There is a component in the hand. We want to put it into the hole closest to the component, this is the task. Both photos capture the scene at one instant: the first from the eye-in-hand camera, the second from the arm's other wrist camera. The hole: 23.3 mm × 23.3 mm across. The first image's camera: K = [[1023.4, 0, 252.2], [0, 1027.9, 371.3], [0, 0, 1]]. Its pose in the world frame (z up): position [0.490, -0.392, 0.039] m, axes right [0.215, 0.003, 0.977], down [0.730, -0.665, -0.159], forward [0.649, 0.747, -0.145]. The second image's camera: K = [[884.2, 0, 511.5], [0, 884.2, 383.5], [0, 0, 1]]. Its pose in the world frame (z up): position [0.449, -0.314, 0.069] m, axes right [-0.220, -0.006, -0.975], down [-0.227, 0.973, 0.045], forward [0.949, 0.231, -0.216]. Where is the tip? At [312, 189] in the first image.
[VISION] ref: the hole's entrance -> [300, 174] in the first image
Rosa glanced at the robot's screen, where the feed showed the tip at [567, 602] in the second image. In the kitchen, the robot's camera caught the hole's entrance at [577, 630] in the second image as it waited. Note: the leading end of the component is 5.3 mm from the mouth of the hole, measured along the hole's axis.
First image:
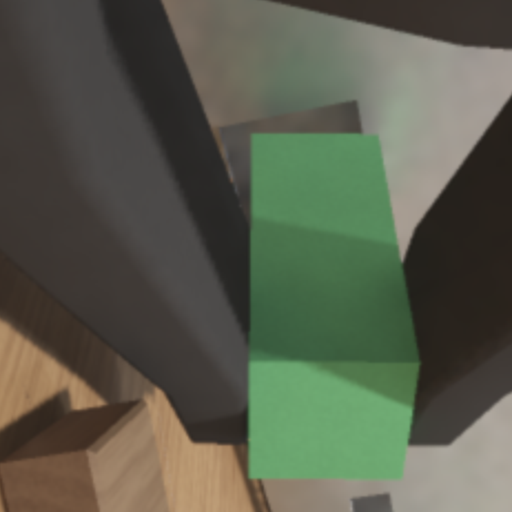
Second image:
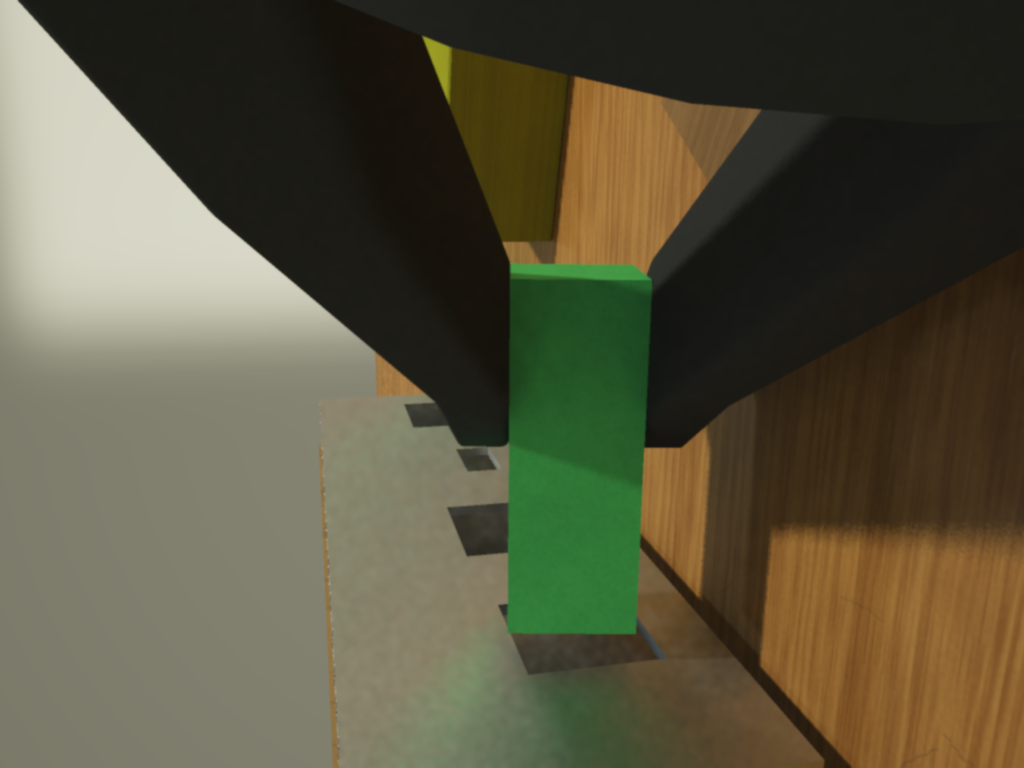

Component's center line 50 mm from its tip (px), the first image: [327, 389]
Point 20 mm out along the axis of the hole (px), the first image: [304, 240]
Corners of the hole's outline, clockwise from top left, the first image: [218, 127], [357, 99], [376, 218], [249, 242]
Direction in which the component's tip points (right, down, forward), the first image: [0.00, -0.66, 0.75]
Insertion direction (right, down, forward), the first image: [0.00, -0.66, 0.75]
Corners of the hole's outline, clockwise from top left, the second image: [497, 604], [619, 592], [667, 658], [528, 674]
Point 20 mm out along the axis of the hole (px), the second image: [581, 521]
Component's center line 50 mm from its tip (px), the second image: [575, 312]
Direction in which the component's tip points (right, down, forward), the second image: [-0.01, 0.97, 0.24]
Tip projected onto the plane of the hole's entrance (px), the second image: [567, 631]
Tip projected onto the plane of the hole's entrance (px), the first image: [311, 172]

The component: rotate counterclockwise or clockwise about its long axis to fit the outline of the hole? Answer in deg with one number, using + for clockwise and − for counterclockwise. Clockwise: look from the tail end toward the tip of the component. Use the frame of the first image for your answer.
-12.8

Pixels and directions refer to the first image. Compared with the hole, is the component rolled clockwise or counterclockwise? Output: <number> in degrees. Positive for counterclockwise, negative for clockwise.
-12.8

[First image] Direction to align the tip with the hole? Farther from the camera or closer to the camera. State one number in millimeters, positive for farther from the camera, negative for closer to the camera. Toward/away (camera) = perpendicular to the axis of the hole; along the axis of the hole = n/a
0.2

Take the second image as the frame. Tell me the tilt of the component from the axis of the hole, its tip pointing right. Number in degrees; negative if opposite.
0.0
